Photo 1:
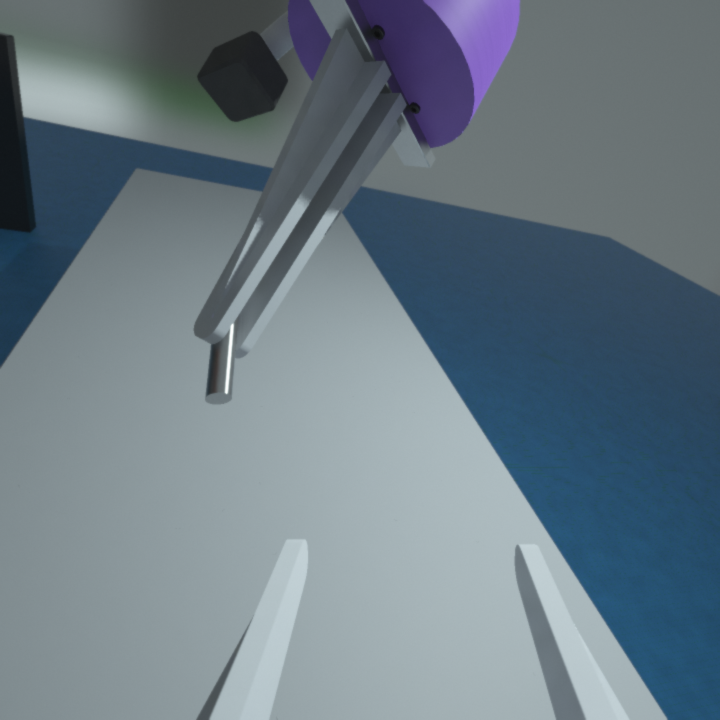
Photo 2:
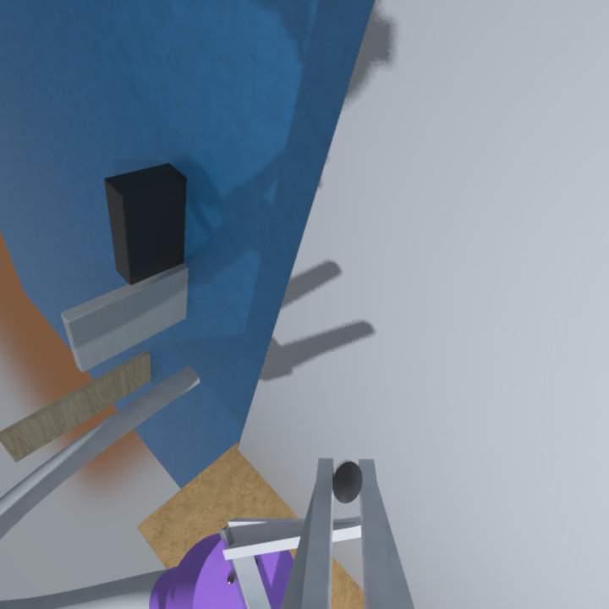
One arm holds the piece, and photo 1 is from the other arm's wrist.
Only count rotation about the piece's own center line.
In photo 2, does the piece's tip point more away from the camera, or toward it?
Away
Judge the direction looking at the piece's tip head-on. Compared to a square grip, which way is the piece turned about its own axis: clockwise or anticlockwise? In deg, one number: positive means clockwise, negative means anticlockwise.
-18
